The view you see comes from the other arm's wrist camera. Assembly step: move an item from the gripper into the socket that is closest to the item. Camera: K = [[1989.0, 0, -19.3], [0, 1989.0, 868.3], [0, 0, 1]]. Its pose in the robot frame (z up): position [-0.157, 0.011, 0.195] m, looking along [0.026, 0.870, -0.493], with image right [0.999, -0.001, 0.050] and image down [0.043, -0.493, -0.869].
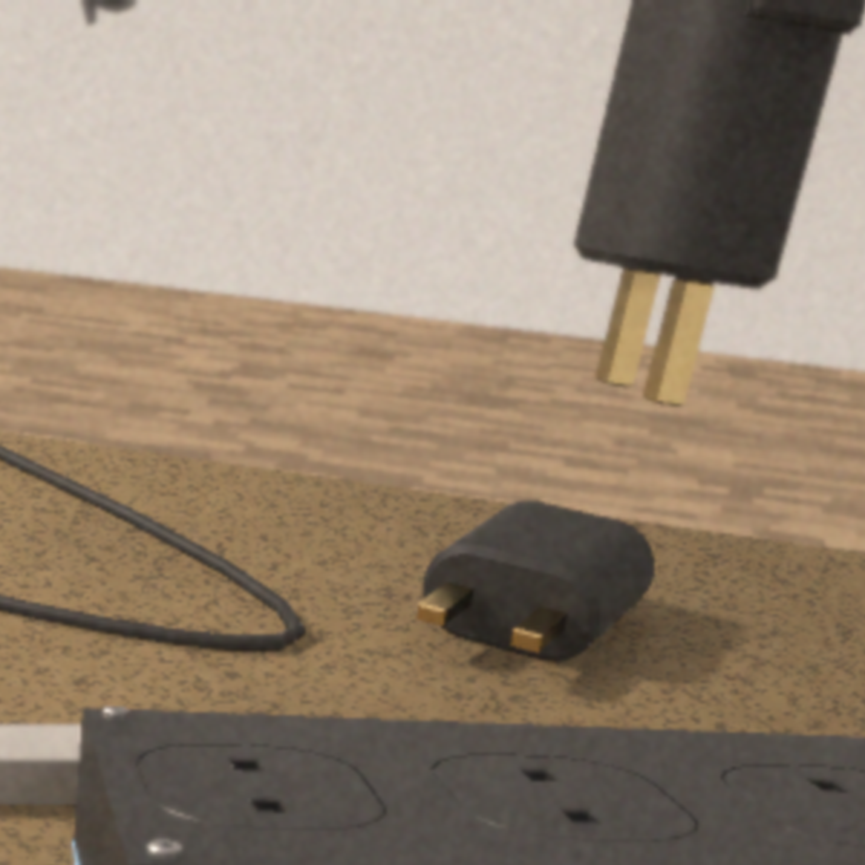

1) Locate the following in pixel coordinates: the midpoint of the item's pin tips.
(636, 393)
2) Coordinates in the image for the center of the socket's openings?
(560, 794)
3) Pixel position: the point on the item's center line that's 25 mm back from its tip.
(680, 220)
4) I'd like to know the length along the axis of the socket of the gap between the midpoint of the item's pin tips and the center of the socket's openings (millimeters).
63
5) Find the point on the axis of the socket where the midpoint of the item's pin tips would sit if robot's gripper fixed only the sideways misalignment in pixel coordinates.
(620, 394)
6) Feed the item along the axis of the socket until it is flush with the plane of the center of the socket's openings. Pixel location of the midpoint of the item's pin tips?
(576, 790)
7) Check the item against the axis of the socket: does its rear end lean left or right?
Right
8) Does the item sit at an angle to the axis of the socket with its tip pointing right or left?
Left
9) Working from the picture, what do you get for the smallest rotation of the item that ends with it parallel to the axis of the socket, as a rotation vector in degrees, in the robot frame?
[-1, -6, 1]
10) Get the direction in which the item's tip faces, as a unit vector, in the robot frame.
[-0.10, -0.16, -0.98]
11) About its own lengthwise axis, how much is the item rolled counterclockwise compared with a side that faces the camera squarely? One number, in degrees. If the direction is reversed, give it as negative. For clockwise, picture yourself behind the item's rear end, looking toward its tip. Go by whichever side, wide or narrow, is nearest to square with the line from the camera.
20
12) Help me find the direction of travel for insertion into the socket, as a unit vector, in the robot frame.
[0.00, -0.18, -0.98]
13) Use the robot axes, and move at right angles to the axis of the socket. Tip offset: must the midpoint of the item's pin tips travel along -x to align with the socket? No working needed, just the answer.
Yes
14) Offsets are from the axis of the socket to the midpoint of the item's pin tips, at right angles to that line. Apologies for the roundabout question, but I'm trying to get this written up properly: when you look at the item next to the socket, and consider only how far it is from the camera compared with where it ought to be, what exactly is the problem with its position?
It's too far from the camera
